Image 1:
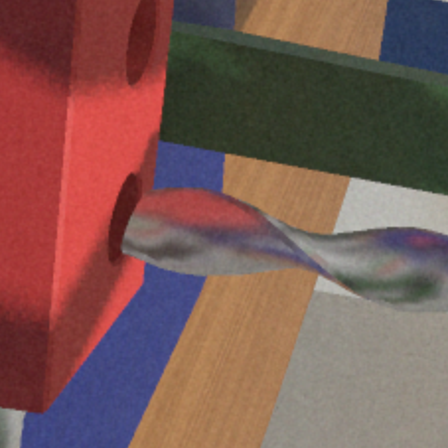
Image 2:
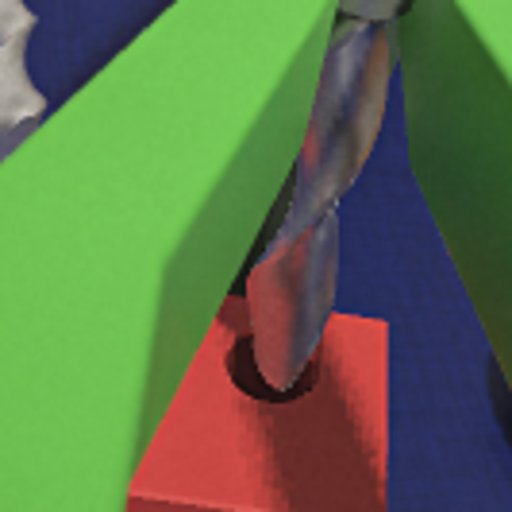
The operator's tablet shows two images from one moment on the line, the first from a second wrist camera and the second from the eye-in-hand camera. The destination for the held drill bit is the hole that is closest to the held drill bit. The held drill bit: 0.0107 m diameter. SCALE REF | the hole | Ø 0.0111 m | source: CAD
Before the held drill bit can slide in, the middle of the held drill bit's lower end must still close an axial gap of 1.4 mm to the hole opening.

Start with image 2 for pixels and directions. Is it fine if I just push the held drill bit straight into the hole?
Yes. It's lined up and straight, so push it straight in.
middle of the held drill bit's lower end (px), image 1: (136, 220)
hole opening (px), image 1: (125, 217)
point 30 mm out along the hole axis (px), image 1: (374, 262)
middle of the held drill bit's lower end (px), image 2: (273, 357)
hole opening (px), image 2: (271, 364)
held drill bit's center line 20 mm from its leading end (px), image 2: (307, 223)
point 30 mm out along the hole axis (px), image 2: (323, 161)
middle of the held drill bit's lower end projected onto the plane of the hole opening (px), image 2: (271, 365)
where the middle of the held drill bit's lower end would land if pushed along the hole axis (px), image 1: (125, 218)
